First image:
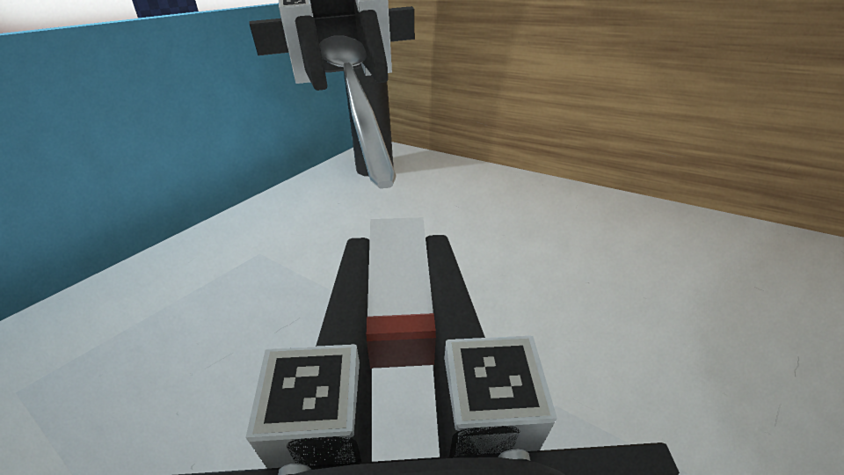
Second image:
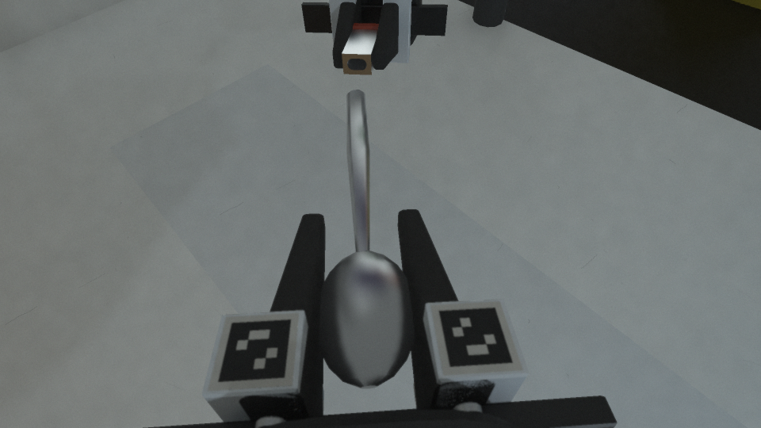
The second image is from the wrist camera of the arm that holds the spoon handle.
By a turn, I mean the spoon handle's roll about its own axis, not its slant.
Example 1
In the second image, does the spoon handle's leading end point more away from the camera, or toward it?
away
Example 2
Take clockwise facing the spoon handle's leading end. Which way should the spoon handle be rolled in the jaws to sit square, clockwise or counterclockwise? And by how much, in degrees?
counterclockwise, 5 degrees
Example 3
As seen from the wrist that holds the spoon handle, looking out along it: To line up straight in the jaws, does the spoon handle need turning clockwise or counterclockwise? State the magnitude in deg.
clockwise, 5 degrees
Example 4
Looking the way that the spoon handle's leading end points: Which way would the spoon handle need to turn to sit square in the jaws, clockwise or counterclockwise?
clockwise
